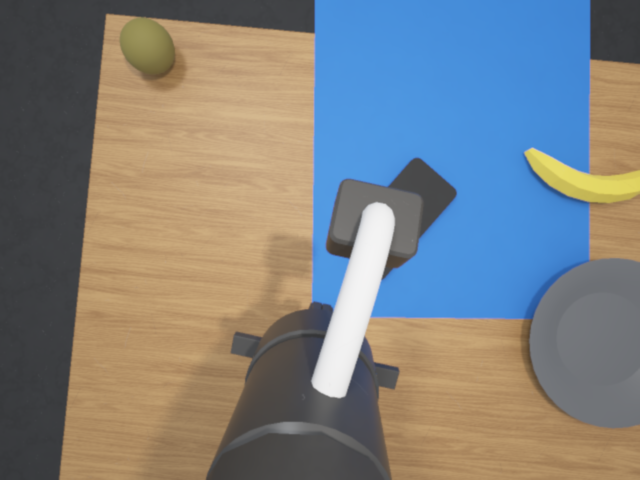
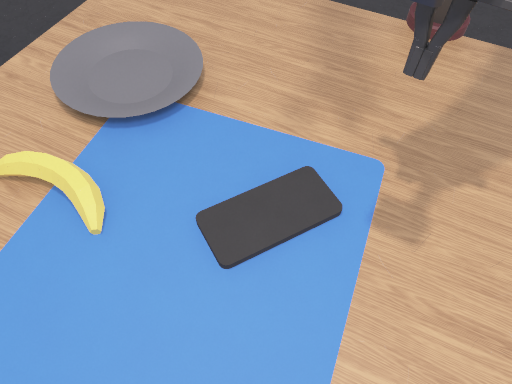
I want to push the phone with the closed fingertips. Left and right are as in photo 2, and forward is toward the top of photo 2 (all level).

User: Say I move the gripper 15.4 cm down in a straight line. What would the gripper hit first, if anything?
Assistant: The table
